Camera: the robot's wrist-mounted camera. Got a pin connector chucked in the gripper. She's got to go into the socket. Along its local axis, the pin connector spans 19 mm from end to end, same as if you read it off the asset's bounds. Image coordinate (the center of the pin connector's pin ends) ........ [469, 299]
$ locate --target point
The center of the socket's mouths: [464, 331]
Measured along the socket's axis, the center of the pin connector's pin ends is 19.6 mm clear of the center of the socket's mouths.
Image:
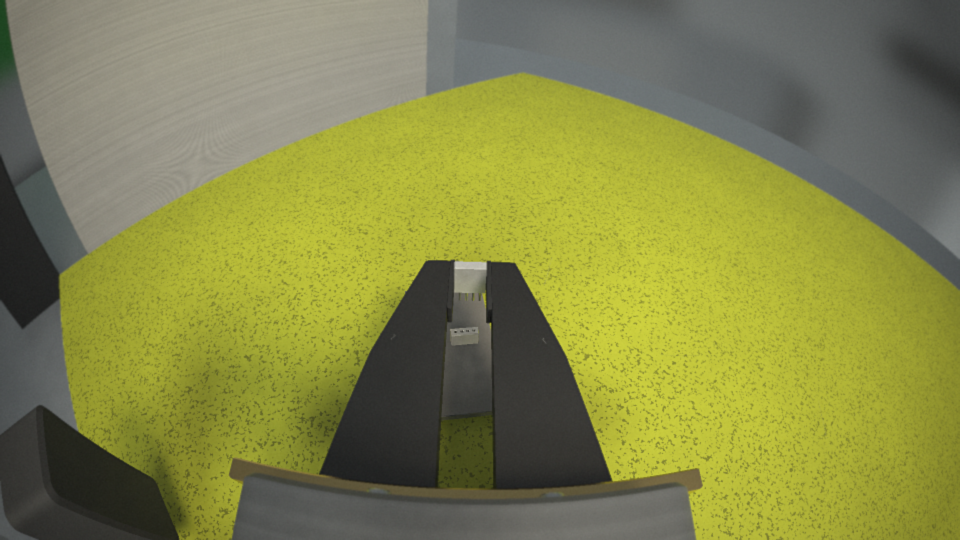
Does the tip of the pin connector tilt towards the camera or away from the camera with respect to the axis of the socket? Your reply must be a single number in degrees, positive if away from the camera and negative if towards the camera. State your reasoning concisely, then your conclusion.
If it were straight, the pin connector would be seen about 44° from end-on
It's seen about 40° from end-on
Its rear end leans 44 - 40 = 4° towards the camera, so its tip points away from the camera
Answer: 4
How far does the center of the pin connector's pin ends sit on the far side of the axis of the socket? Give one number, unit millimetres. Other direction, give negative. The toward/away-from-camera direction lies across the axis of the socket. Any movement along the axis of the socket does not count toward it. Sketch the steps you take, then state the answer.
Tip at [469, 299], socket at [464, 331]
Gap along the axis ≈ 19.6 mm
Pushed straight in, it lands at [467, 332]
Its miss has a component of 0.9 px towards the camera
Scale that way ≈ 1.84 px/mm
Offset = 0.9 / 1.84 = 0.5 mm
Answer: -0.5
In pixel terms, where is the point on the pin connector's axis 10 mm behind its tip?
[470, 282]
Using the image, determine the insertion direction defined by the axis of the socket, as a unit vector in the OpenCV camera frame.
[-0.07, 0.74, 0.66]
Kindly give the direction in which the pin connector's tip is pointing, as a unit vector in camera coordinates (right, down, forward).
[-0.04, 0.70, 0.71]
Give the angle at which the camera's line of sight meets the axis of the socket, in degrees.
39
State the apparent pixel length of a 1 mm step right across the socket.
2.4
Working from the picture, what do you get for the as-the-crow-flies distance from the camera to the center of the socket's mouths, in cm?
16.1 cm
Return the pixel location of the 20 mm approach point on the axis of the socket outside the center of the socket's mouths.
[466, 298]
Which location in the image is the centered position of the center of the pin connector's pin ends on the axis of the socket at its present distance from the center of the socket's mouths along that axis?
[466, 298]
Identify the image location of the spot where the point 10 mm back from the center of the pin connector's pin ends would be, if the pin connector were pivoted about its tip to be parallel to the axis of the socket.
[470, 280]
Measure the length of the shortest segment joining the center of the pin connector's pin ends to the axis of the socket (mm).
1.2
